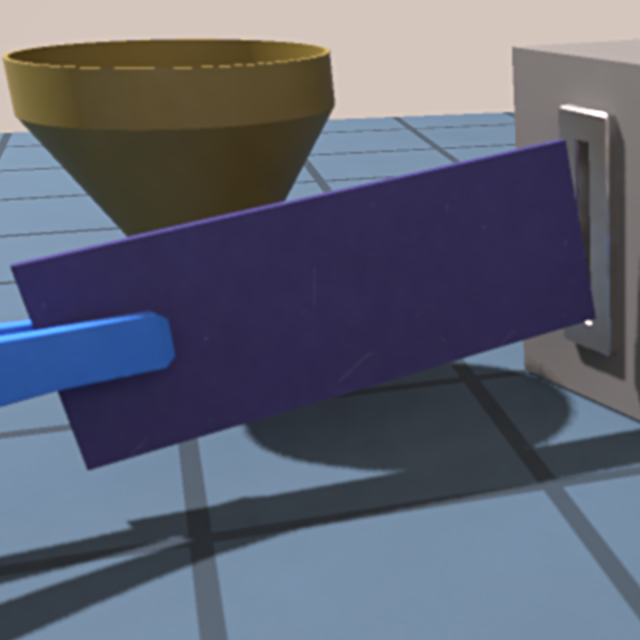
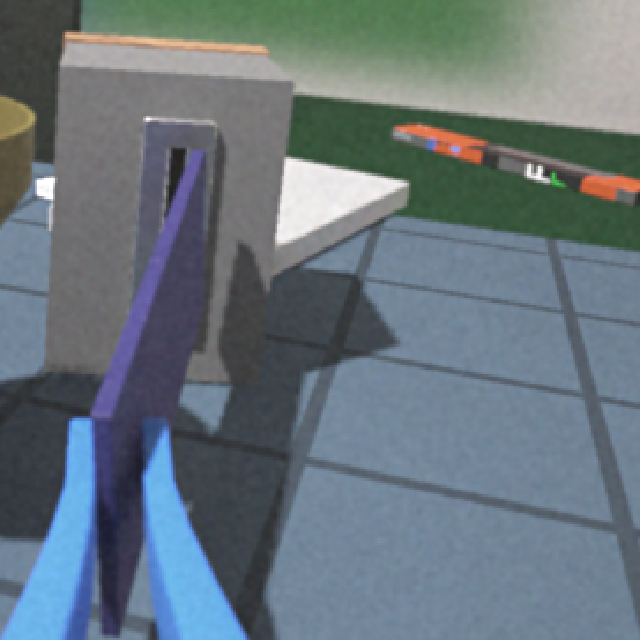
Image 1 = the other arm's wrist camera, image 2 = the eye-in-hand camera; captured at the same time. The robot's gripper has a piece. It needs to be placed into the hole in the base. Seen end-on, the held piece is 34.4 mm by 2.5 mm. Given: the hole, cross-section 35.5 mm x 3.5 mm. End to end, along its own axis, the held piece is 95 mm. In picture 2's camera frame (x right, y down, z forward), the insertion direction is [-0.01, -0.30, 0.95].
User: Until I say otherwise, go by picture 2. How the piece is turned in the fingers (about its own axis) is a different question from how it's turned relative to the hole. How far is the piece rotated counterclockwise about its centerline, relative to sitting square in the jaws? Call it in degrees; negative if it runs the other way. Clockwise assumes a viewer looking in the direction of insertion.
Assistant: 1
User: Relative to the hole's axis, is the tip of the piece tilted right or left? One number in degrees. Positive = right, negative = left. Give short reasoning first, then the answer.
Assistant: Tip at (198, 228)
50 mm back along its center line: (161, 350)
If it were straight, that would be at (225, 319)
The difference has a component of 69.3 px left
At about 6.2 px/mm, that's 69.3 / 6.2 = 11.2 mm
Its rear end leans asin(11.2 / 50) = 13° that way, so its tip points right
Final answer: 13
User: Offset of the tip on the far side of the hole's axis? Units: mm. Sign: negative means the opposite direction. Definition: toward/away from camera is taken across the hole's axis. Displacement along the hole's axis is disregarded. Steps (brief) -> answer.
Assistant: Picture 2: tip at (198, 228), hole at (171, 230)
Picture 1: tip at (579, 231), hole at (583, 234)
Let g be the gap along the axis, d the offset away from picture 2's camera, and s the offset to the right in picture 2
s ≈ 5.6 mm
In picture 2 it looks 0.8 mm out along the axis: 0.3 g + 0.95 d - 0.04 s = 0.8
In picture 1 it looks 0.7 mm out along the axis: 0.8 g - 0.02 d - 0.59 s = 0.7
Solving: g = 5.0 mm, d = -0.5 mm
Final answer: -0.5
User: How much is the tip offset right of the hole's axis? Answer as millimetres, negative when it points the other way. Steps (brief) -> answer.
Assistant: Tip at (198, 228), hole at (171, 230)
Gap along the axis ≈ 5.0 mm
Pushed straight in, it lands at (196, 221)
Its miss has a component of 26.7 px right
Scale that way ≈ 4.73 px/mm
Offset = 26.7 / 4.73 = 5.6 mm
Final answer: 5.6
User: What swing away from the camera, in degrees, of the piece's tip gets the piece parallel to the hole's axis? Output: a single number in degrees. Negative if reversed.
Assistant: 4
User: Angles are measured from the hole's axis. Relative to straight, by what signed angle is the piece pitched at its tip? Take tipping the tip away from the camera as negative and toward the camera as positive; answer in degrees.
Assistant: +4°
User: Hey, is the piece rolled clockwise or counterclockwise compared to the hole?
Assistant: Counterclockwise
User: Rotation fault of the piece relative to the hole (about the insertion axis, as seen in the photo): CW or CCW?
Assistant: CCW
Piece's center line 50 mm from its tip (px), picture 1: (324, 298)
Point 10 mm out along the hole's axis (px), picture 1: (542, 241)
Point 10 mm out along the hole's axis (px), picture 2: (174, 244)
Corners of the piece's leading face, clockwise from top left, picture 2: (193, 149), (205, 149), (204, 302), (192, 302)
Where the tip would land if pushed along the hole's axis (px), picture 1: (599, 227)
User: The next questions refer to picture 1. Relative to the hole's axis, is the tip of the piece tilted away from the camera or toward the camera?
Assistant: Toward
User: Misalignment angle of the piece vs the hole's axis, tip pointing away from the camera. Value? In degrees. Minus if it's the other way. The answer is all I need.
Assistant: -13
